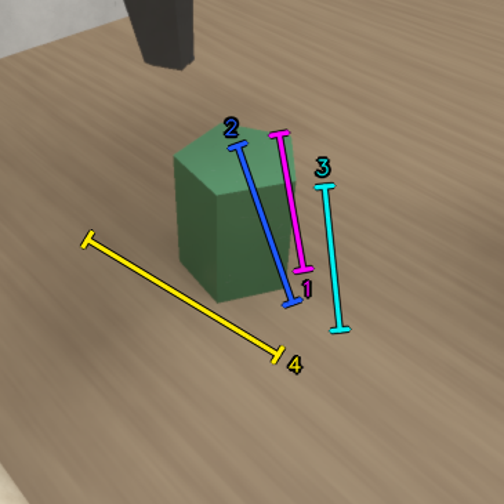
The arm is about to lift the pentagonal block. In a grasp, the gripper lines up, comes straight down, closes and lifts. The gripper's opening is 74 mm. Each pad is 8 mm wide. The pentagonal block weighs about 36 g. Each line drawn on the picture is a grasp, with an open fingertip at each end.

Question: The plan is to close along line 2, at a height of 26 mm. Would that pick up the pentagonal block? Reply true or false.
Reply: true
